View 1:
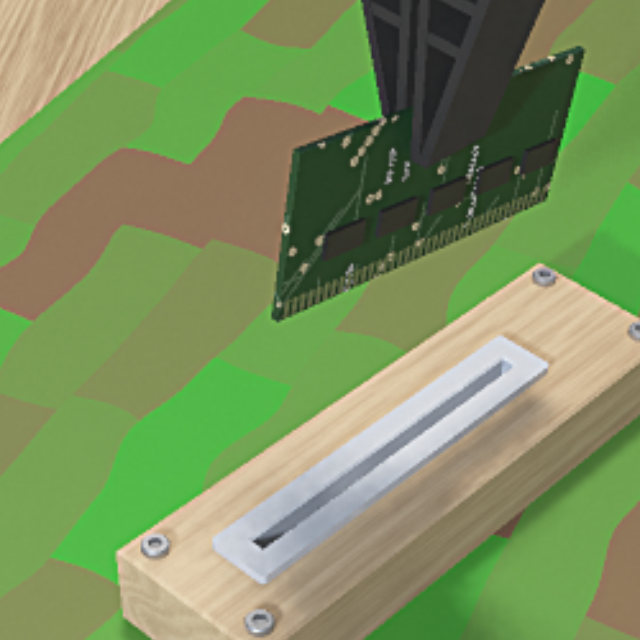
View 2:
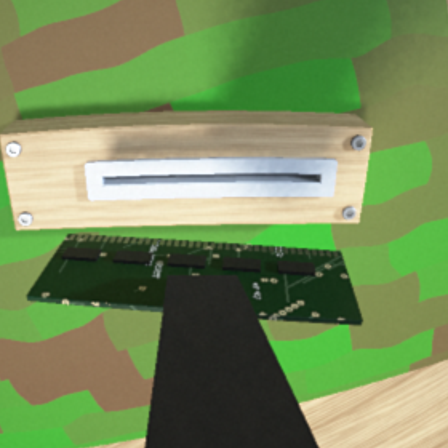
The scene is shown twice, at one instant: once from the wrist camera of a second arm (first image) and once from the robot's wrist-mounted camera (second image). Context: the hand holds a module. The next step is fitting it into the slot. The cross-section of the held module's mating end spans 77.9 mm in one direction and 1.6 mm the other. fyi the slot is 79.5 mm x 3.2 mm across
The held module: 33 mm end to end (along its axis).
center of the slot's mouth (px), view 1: [391, 446]
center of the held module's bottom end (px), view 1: [419, 255]
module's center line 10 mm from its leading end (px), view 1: [428, 209]
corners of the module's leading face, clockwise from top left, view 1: [277, 315], [535, 200], [540, 203], [284, 320]
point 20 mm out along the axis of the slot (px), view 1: [397, 372]
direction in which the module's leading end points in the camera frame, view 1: [-0.18, 0.69, 0.70]
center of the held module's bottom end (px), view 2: [202, 243]
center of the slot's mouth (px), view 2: [213, 178]
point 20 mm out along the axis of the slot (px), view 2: [217, 201]
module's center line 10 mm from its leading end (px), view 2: [199, 261]
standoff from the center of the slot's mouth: 44 mm
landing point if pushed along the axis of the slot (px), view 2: [196, 182]
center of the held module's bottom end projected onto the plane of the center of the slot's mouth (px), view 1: [405, 429]
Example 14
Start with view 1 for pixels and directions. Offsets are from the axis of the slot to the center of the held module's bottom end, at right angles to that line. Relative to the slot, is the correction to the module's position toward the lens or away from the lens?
Toward the lens
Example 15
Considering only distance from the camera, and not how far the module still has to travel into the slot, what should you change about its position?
Move it closer to the camera
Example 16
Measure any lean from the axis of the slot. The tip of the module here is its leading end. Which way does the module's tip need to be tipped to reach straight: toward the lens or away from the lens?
Away from the lens, by 4.6°.
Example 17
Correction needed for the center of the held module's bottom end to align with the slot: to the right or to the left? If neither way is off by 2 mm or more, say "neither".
left
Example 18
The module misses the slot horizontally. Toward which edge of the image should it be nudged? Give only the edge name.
left
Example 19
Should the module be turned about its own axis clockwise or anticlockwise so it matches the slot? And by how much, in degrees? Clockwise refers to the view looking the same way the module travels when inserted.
anticlockwise, 1.3°
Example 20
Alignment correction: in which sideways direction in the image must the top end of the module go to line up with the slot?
Left
